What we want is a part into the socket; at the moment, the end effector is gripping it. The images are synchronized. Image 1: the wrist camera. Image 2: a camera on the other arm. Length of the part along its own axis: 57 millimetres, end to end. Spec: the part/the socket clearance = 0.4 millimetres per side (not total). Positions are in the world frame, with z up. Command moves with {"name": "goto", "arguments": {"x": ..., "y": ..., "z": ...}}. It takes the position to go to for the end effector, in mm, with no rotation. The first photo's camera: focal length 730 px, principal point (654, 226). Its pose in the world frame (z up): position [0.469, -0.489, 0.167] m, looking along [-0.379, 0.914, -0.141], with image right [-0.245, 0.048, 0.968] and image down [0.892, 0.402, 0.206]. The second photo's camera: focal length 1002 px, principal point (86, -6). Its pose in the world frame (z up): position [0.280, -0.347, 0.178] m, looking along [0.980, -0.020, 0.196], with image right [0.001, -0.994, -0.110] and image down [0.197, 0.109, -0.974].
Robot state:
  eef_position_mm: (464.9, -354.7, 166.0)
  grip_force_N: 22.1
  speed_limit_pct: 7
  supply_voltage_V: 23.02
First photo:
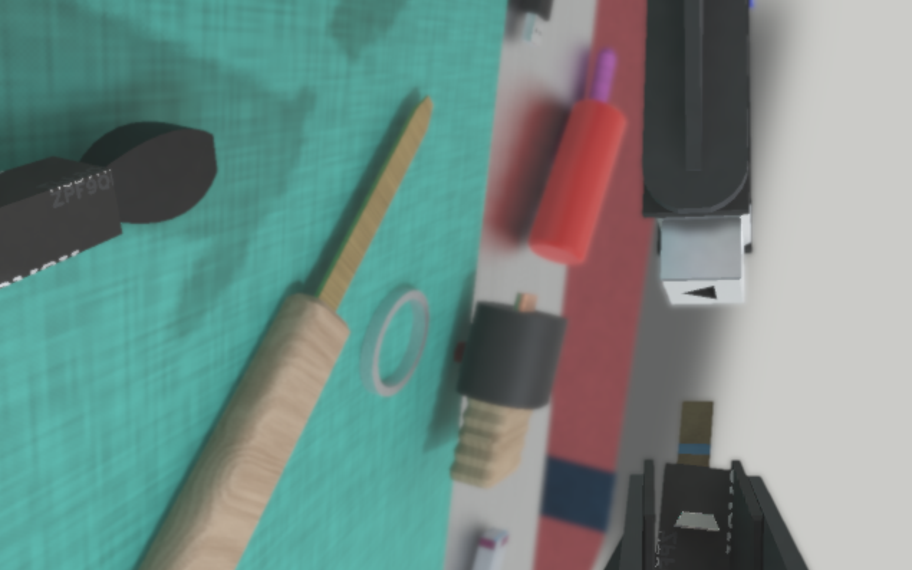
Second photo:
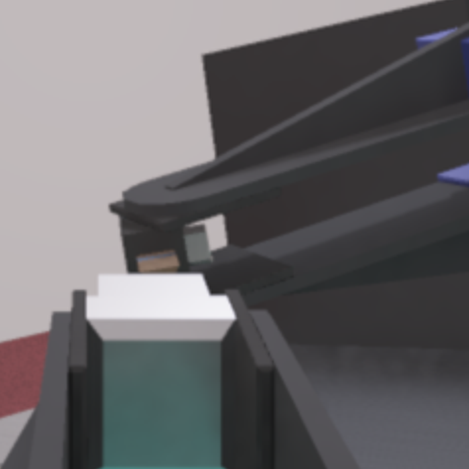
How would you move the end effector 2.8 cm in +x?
{"name": "goto", "arguments": {"x": 492.9, "y": -354.7, "z": 166.0}}
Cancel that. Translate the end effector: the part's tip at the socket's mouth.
{"name": "goto", "arguments": {"x": 443.5, "y": -351.0, "z": 161.5}}
